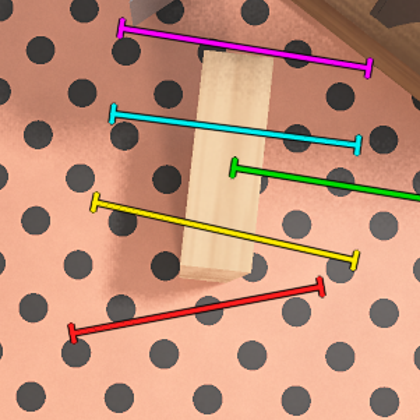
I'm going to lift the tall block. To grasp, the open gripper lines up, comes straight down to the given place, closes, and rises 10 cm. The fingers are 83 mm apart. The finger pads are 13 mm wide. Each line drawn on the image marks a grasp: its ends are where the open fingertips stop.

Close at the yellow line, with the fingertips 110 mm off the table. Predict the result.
It's held firmly, and lifts cleanly.
